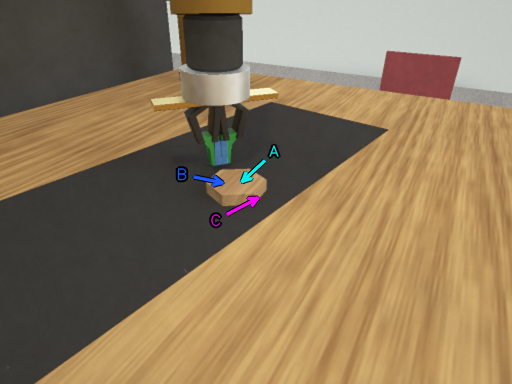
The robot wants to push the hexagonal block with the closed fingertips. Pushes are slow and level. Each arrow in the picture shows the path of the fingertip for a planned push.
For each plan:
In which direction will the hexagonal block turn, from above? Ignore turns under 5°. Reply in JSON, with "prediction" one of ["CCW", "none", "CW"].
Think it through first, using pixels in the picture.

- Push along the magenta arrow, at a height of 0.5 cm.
Center of mass: (236, 186)
Path: (227, 213) to (257, 198)
Looking along the push, its line passes 3.0 cm right of the center of mass.
Pushing on the right turns it counterclockwise.
Answer: {"prediction": "CCW"}
